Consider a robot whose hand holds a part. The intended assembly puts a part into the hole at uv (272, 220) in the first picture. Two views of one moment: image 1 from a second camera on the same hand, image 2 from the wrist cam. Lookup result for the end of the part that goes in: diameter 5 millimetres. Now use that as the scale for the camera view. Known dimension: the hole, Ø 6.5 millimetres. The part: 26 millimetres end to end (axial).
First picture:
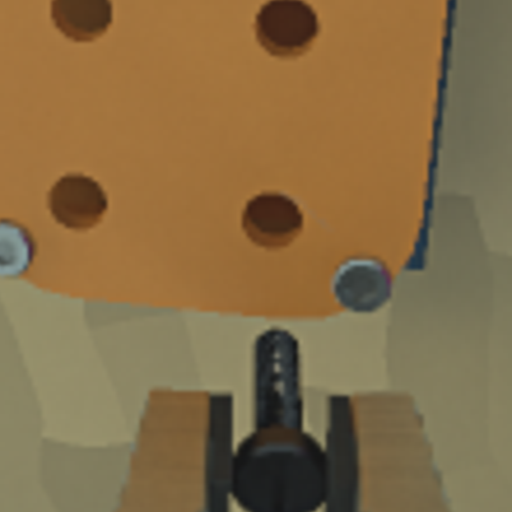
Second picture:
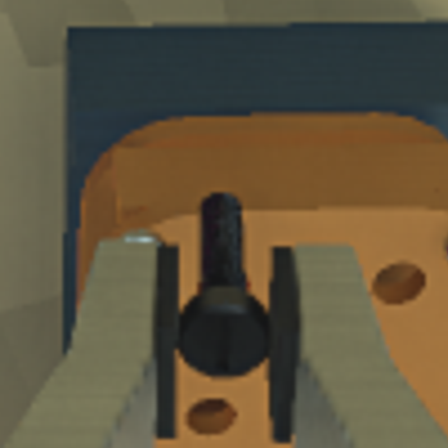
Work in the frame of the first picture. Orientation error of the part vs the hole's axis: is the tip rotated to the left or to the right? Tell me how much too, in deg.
8° left
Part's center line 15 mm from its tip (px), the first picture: (278, 423)
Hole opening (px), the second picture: (223, 287)
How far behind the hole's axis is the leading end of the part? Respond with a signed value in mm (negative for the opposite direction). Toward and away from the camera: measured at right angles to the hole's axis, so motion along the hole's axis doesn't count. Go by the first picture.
13.2
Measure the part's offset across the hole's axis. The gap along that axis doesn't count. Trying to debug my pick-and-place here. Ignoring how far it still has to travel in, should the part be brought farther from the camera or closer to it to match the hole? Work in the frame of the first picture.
Closer
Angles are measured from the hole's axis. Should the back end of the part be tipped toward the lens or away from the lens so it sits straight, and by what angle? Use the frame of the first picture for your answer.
Toward the lens, 4°
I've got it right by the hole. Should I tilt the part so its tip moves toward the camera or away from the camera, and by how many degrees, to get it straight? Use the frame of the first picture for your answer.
Tip away from the camera, 4°
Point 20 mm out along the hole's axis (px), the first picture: (250, 298)
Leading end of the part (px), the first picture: (276, 346)
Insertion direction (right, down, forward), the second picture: [-0.05, -0.61, 0.79]
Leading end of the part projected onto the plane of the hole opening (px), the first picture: (278, 337)
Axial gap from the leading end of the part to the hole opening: 2.5 mm
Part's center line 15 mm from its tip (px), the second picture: (222, 283)
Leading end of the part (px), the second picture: (220, 209)
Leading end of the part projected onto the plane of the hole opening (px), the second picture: (217, 196)
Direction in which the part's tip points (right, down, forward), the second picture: [0.07, -0.53, 0.84]
